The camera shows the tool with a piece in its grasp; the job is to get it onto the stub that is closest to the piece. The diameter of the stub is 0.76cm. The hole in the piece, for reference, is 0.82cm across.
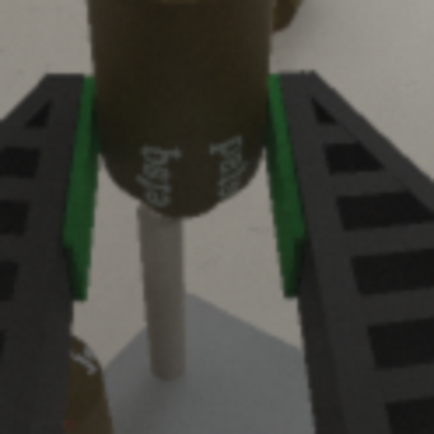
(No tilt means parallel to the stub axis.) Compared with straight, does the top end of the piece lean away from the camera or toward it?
toward
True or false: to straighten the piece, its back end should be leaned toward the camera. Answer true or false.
false
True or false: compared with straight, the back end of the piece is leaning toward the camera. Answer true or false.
true
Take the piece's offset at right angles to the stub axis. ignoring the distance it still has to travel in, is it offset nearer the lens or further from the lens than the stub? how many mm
nearer the lens, 10.3 mm
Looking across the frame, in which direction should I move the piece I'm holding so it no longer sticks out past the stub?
To the left.
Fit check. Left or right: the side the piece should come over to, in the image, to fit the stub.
Left
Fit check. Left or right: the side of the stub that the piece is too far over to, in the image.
Right
